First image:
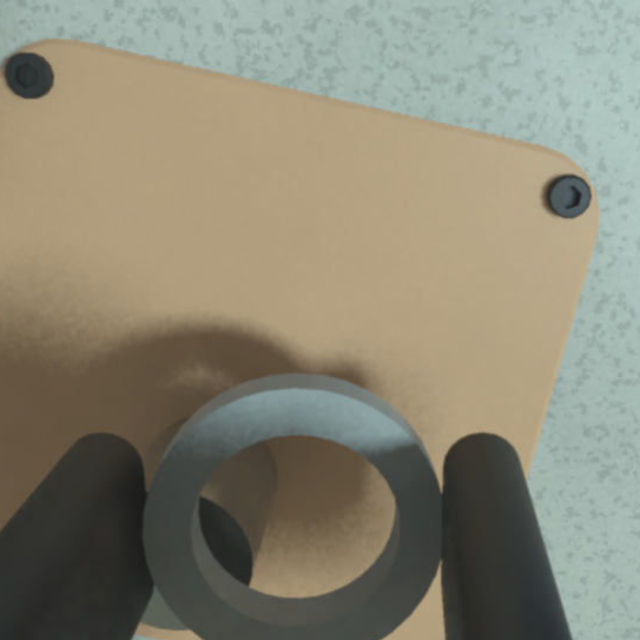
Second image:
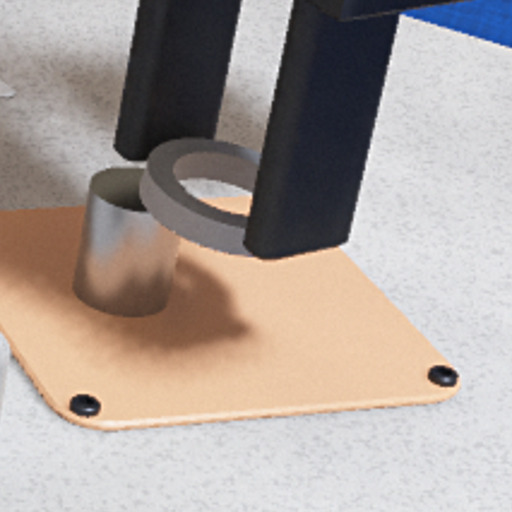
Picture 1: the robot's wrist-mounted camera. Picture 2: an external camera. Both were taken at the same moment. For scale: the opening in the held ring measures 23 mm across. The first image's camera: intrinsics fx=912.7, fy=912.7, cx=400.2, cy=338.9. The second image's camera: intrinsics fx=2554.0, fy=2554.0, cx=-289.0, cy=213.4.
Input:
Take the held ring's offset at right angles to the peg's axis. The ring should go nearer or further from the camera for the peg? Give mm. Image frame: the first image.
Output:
Further, 13.0 mm.

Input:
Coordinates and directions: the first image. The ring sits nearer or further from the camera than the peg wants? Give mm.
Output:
Nearer, 13.0 mm.

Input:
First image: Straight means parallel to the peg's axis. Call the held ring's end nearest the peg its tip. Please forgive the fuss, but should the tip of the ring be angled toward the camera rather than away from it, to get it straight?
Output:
Yes

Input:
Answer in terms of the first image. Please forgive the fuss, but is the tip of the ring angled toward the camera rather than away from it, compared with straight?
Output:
No

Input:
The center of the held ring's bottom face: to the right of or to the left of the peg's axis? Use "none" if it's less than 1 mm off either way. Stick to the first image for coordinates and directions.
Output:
Right

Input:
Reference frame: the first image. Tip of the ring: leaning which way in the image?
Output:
Left

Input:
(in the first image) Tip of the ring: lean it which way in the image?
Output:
Right
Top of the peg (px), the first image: [172, 561]
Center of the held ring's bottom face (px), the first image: [297, 509]
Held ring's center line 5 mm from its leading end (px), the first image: [296, 528]
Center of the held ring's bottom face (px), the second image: [222, 210]
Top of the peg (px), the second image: [139, 189]
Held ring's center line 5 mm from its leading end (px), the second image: [229, 188]
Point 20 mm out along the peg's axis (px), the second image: [155, 98]
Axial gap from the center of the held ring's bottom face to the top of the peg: 2.0 mm
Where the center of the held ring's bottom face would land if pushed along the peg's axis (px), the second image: [220, 219]
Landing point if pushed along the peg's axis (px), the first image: [299, 501]

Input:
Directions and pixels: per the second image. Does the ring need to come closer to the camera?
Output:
No.

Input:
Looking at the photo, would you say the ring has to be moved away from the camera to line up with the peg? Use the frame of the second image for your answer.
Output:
Yes
